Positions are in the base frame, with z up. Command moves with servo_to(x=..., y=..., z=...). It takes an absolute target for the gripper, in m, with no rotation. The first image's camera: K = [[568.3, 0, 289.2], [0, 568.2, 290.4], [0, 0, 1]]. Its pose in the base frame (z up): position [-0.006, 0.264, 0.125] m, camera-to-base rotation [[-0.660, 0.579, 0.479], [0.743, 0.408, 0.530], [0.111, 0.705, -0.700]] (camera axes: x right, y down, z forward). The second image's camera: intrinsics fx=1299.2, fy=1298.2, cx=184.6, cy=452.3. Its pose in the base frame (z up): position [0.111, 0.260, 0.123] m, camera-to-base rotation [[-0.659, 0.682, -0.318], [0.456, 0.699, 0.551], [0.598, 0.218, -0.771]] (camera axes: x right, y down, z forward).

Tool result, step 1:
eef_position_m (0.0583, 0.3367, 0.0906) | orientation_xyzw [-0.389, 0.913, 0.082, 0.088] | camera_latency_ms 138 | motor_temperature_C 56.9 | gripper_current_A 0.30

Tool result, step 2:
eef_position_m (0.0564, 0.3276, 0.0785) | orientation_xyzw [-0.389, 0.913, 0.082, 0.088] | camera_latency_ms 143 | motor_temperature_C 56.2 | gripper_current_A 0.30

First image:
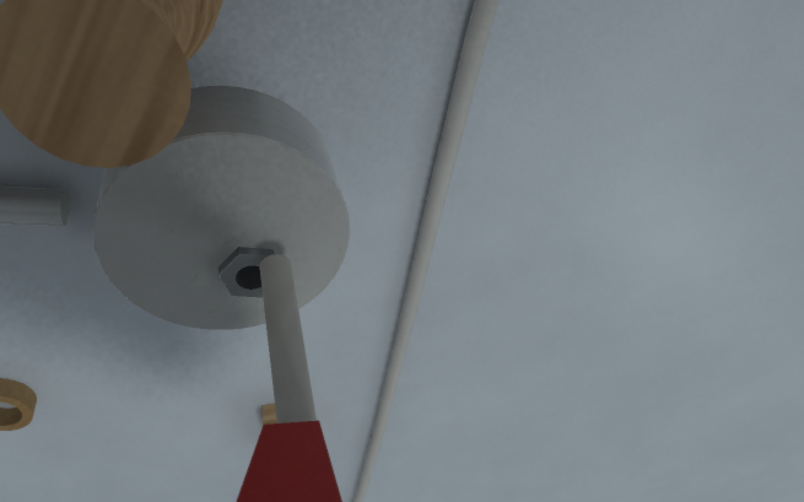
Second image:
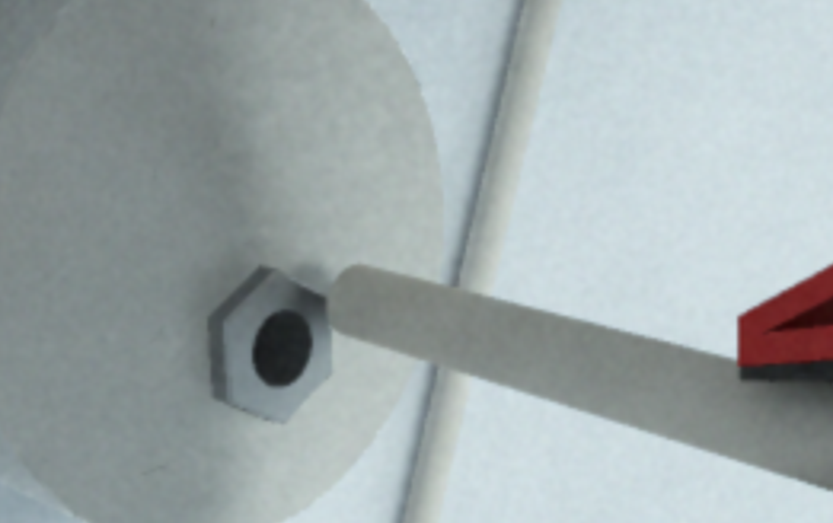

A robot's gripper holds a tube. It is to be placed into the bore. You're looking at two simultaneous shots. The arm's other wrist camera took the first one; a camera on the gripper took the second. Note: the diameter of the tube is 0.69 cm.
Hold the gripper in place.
servo_to(x=0.0564, y=0.3276, z=0.0785)
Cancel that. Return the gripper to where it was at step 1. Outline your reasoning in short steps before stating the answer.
Now at (0.0564, 0.3276, 0.0785)
Move by (0.0019, 0.0091, 0.0121)
x: 0.0564 + 0.0019 = 0.0583
y: 0.3276 + 0.0091 = 0.3367
z: 0.0785 + 0.0121 = 0.0906
Answer: servo_to(x=0.0583, y=0.3367, z=0.0906)
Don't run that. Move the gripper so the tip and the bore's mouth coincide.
servo_to(x=0.0641, y=0.3275, z=0.0758)
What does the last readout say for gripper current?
0.30 A
